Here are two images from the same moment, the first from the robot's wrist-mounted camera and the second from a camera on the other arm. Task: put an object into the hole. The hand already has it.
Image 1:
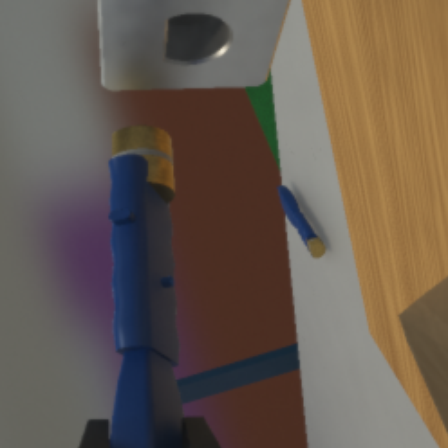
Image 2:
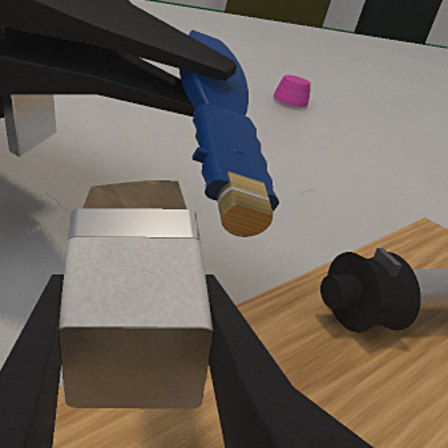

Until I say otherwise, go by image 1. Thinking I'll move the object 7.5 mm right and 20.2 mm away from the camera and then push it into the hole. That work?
No. That move goes the wrong way. Turn the object 22° clockwise, as seen from its back end. Move the object 7.5 mm right and 20.2 mm towards the camera. Then guide it straight in.

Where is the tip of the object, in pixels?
[139, 140]

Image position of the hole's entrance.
[190, 40]

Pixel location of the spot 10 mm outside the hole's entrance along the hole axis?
[195, 111]

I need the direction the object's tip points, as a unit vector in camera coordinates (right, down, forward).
[-0.03, -0.92, 0.39]

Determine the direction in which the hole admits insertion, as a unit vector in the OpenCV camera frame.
[-0.03, -0.92, 0.39]

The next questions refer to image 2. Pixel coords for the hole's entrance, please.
[132, 250]

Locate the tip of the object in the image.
[247, 219]

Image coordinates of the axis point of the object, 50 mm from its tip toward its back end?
[212, 77]

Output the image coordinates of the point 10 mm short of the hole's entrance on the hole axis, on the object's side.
[131, 212]

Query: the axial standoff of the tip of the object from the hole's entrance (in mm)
2.2 mm

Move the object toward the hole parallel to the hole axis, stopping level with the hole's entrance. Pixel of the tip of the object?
[249, 228]

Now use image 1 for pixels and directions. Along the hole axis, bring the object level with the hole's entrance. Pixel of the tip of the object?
[138, 127]
